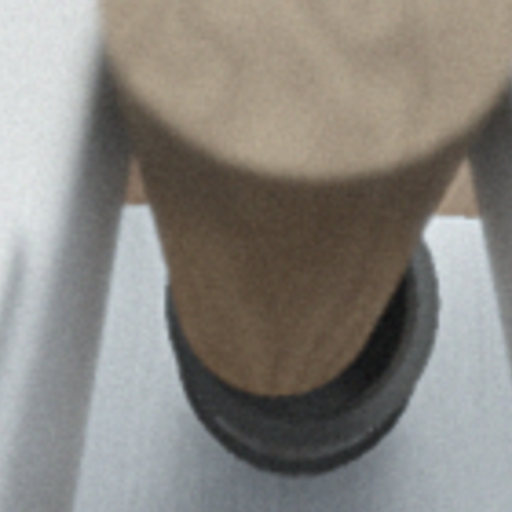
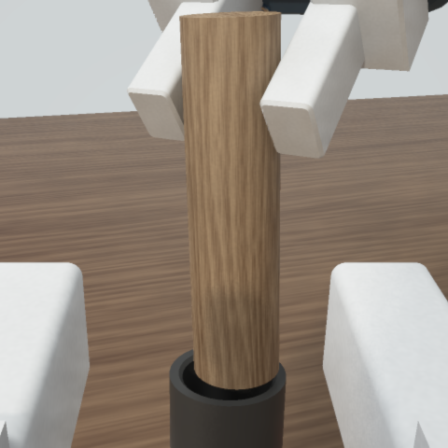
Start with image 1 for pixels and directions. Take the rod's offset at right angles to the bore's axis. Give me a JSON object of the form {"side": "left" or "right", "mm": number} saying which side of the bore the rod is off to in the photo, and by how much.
{"side": "left", "mm": 3.2}

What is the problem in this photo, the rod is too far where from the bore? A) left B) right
A

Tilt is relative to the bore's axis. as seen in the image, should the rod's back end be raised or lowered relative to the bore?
it should be lowered.

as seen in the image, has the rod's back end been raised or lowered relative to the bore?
it's been raised.

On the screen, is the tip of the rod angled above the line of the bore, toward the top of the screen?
No
